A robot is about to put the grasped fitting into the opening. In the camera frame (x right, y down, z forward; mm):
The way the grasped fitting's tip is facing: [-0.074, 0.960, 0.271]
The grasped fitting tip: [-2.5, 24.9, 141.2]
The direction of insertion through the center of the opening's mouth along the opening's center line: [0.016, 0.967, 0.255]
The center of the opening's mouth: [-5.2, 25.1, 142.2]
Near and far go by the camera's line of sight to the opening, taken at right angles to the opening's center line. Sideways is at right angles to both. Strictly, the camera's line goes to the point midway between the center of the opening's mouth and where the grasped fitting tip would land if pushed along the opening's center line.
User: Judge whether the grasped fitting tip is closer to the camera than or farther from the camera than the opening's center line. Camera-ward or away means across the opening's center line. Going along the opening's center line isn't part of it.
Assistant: Closer
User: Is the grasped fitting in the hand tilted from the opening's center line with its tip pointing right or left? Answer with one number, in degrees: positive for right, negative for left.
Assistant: -5
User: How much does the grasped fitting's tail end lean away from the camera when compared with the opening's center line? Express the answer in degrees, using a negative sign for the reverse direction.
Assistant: -1
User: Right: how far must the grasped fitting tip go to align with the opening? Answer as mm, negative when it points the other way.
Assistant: -2.7
